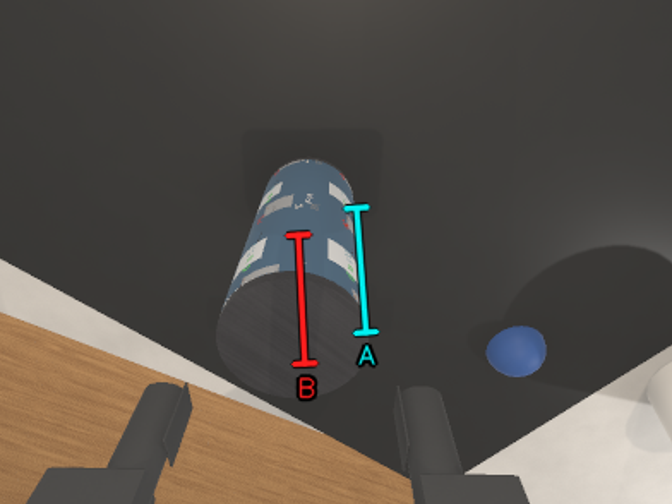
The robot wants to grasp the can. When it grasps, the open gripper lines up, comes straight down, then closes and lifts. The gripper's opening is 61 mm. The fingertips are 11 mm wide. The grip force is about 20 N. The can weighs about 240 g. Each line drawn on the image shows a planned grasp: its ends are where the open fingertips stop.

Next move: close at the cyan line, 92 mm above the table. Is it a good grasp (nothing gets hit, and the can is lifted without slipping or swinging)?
No
